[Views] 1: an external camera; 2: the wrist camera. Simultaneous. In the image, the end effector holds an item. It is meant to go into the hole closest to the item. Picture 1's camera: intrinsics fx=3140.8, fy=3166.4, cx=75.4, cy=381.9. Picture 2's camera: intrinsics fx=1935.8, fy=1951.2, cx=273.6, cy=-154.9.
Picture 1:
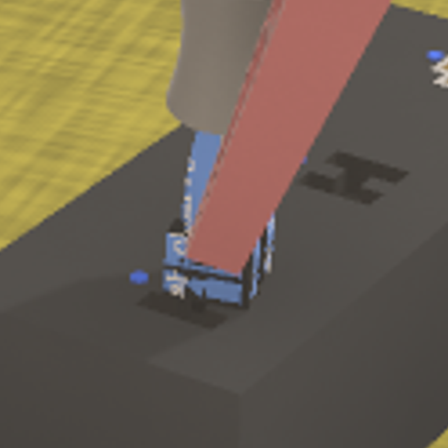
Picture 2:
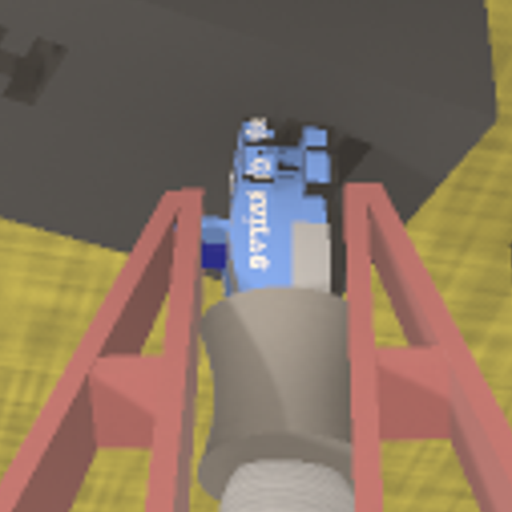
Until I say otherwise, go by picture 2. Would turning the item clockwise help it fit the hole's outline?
Yes.
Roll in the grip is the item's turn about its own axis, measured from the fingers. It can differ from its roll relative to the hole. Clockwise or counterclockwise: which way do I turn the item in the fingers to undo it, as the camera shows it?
counterclockwise
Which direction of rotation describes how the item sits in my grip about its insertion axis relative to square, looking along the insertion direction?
Clockwise
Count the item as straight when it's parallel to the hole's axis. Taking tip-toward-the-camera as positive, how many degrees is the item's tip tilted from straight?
-2 degrees
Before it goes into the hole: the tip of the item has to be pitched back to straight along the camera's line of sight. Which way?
Toward the lens
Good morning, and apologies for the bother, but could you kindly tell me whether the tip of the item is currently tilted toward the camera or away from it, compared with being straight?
Away
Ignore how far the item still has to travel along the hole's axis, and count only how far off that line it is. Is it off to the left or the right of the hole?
left
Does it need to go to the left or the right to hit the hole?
right
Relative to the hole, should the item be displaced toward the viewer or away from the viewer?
Away from the viewer
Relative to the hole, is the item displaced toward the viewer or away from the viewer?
Toward the viewer
